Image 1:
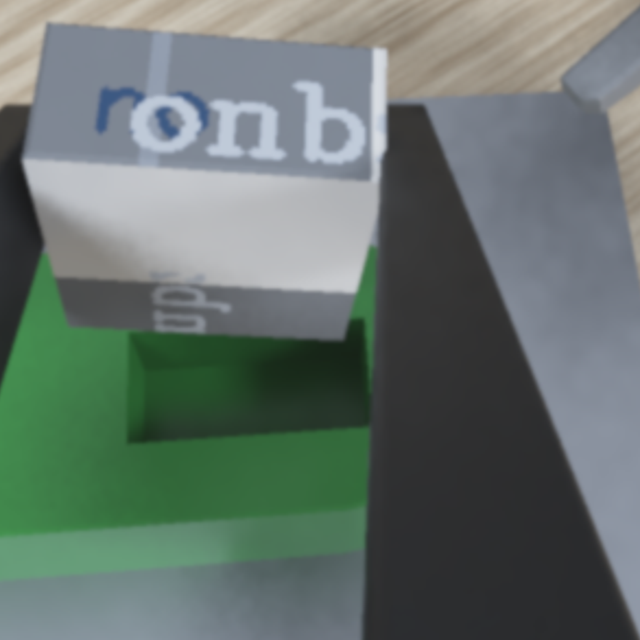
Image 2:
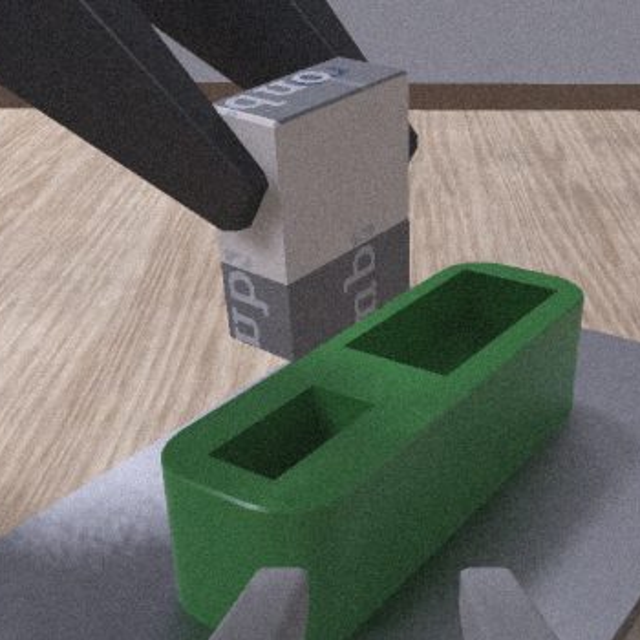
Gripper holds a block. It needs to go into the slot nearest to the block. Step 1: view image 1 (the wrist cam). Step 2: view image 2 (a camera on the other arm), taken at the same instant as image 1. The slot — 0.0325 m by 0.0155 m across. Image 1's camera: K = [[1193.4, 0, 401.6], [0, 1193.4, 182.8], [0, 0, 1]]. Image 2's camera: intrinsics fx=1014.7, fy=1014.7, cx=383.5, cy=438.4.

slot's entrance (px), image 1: (249, 379)
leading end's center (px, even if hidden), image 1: (212, 278)
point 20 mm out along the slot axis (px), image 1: (239, 328)
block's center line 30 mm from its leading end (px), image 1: (213, 151)
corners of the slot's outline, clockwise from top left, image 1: (128, 332), (364, 317), (373, 426), (126, 444)
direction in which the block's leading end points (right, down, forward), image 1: [-0.14, 0.48, 0.87]
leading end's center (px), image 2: (323, 314)
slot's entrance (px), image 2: (295, 428)
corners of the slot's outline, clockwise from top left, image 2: (206, 455), (313, 385), (376, 405), (274, 480)
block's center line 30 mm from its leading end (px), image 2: (312, 148)
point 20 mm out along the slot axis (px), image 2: (290, 332)
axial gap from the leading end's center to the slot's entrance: 23.6 mm
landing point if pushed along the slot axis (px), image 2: (326, 430)
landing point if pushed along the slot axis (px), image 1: (226, 343)
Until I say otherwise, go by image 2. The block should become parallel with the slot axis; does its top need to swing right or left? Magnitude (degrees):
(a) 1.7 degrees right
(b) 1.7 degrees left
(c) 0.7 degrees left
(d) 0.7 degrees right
a
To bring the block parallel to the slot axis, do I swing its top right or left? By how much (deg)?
right, 1.7 degrees
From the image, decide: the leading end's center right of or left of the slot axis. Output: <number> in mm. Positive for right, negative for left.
5.9
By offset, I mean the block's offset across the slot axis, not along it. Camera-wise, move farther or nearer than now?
Farther
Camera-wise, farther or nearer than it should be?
Nearer
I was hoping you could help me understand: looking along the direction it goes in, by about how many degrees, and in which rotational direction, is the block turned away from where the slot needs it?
5.0° clockwise
